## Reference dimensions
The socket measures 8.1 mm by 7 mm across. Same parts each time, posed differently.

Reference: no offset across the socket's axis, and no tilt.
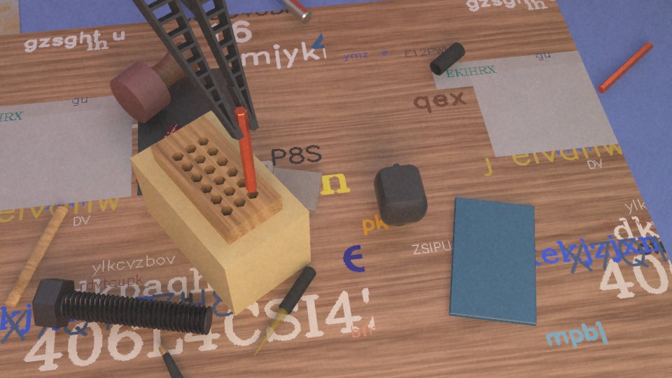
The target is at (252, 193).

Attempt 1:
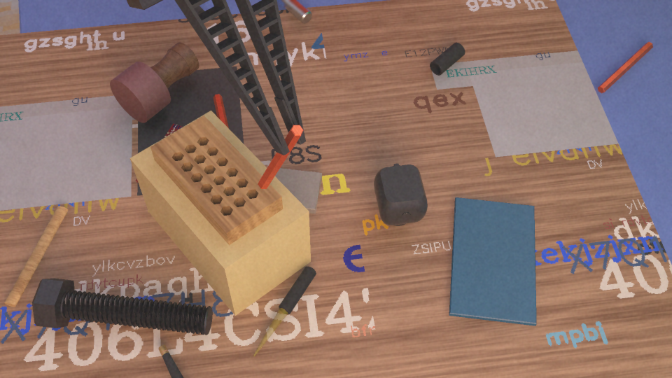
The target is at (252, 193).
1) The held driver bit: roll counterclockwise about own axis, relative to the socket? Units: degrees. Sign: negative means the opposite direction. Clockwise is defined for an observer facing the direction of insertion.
0
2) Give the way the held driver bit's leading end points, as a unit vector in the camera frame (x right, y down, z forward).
[-0.32, 0.38, 0.87]

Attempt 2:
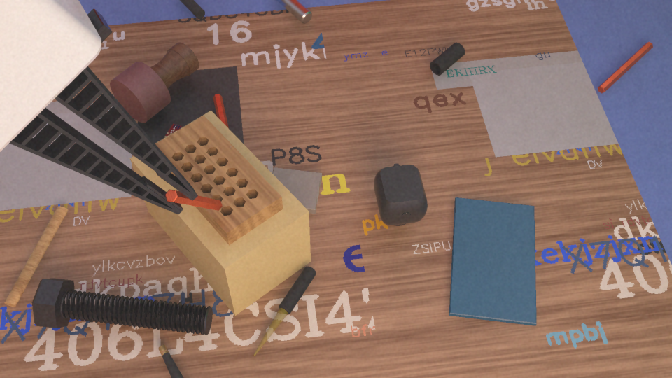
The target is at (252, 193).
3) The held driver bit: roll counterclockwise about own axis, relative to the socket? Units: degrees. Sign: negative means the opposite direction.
-22
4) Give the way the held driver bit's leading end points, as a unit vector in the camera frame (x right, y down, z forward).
[0.17, 0.09, 0.98]

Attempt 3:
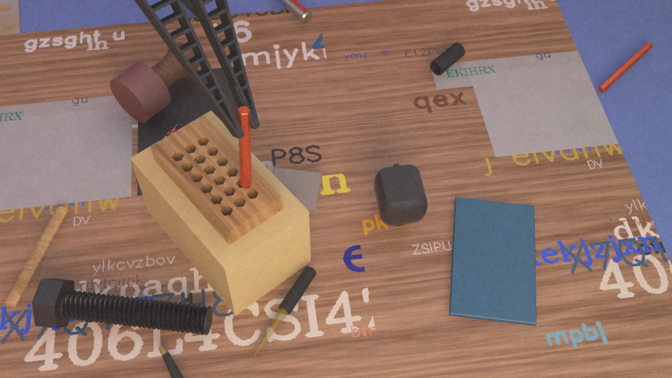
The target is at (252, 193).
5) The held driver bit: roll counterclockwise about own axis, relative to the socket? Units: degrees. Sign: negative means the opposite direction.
0
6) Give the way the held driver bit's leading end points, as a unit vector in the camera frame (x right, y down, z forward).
[-0.08, 0.55, 0.83]

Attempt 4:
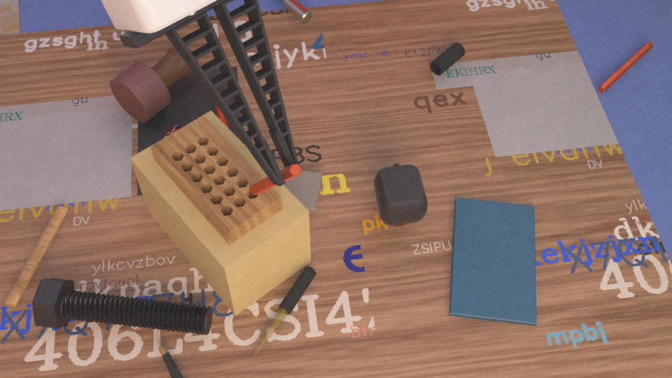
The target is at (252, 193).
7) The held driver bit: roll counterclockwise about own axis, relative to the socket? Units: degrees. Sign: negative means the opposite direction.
+4
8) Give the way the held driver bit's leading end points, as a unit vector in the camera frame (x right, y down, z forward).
[-0.39, 0.15, 0.91]

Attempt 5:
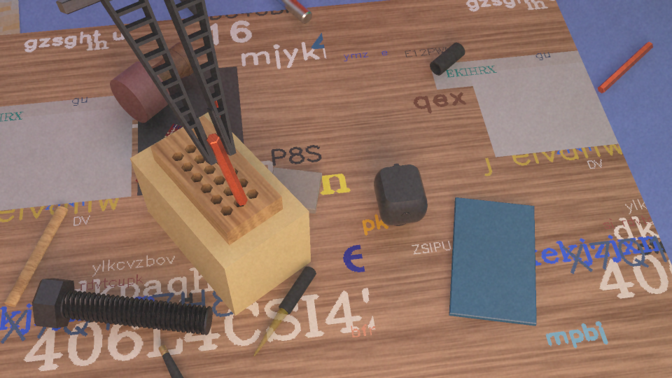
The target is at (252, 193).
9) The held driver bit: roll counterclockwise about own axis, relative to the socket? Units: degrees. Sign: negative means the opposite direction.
+1
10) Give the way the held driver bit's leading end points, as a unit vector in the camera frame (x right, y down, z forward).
[0.11, 0.47, 0.88]

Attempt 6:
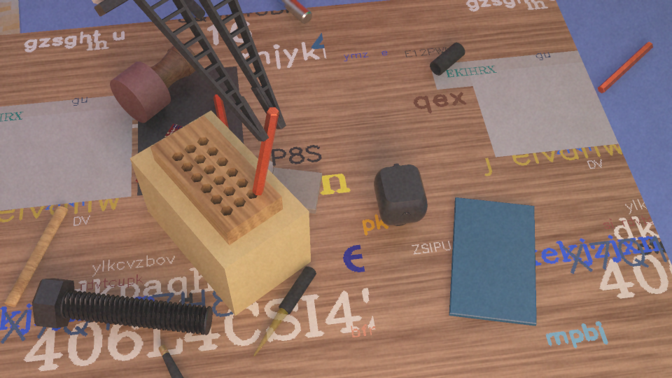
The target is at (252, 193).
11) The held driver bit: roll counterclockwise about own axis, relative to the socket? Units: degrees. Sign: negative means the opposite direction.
0
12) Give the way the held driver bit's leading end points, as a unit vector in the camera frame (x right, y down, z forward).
[-0.19, 0.60, 0.77]
